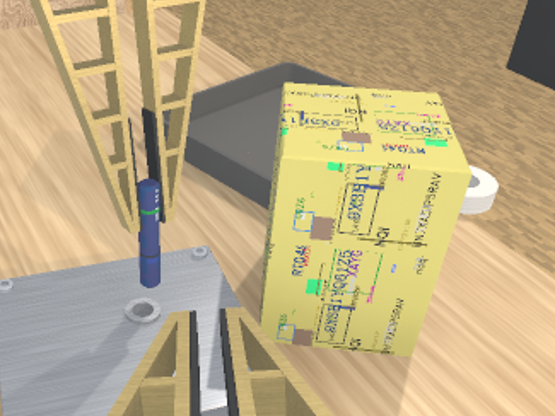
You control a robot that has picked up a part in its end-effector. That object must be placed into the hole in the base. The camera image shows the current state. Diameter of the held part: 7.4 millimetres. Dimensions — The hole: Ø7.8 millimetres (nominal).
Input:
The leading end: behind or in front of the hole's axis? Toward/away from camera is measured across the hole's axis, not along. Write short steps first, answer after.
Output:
Leading end at x=150, y=283, hole at x=143, y=309
Gap along the axis ≈ 8.0 mm
Pushed straight in, it lands at x=150, y=299
Its miss has a component of 9.6 px away from the viewer
Scale that way ≈ 1.84 px/mm
Offset = 9.6 / 1.84 = 5.2 mm
Answer: Behind
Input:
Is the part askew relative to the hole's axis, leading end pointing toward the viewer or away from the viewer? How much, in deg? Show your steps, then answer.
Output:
If it were straight, the part would be seen about 49° from end-on
It's seen about 49° from end-on
Its top leans 49 - 49 = 0°
Answer: 0°
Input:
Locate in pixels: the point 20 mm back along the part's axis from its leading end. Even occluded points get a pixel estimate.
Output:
x=149, y=239
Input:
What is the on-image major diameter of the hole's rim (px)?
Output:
21
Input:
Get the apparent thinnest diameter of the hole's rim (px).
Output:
14
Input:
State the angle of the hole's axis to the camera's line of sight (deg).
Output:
47
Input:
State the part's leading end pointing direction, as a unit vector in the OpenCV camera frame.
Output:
[-0.02, 0.79, 0.61]
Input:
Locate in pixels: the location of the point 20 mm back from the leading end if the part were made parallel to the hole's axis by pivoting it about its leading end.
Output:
x=149, y=239
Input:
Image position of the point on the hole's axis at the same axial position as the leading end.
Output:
x=142, y=293
